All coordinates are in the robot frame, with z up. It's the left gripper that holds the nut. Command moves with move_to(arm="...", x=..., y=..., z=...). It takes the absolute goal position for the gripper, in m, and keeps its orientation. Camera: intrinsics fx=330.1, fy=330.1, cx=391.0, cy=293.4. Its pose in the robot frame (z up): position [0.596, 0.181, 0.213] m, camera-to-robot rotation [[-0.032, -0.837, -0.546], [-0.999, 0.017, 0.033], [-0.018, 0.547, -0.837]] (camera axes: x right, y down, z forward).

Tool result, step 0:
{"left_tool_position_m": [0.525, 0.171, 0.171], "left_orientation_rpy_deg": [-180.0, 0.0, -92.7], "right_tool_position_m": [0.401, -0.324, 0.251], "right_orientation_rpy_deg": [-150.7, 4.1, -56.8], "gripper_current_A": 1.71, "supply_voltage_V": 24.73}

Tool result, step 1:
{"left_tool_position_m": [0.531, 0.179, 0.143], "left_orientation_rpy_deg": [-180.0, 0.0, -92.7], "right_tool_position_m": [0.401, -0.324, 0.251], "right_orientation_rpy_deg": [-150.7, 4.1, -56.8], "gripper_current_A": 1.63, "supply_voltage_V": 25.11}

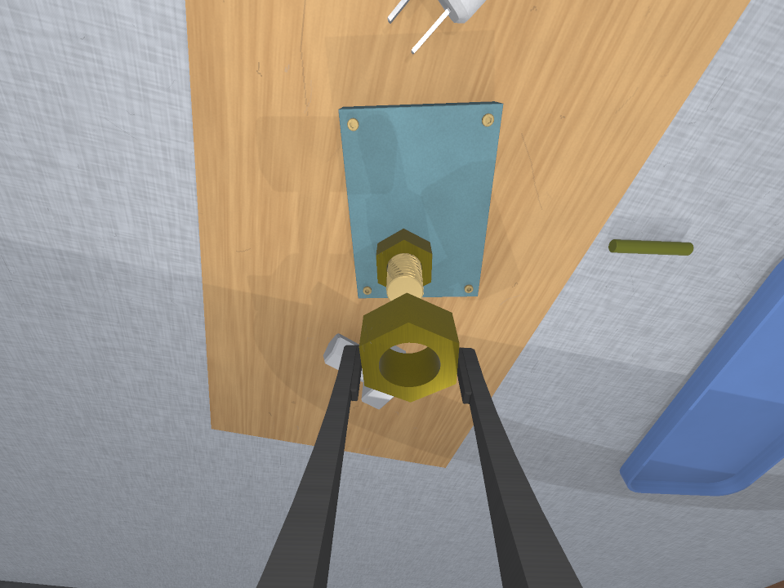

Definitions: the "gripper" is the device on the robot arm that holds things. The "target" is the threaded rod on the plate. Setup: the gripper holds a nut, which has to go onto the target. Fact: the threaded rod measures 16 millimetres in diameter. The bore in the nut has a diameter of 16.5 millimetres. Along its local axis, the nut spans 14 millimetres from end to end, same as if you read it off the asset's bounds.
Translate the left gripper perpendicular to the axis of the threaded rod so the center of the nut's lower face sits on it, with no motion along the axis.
move_to(arm="left", x=0.521, y=0.179, z=0.143)

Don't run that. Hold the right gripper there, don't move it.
move_to(arm="right", x=0.401, y=-0.324, z=0.251)

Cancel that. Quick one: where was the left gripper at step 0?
[0.525, 0.171, 0.171]
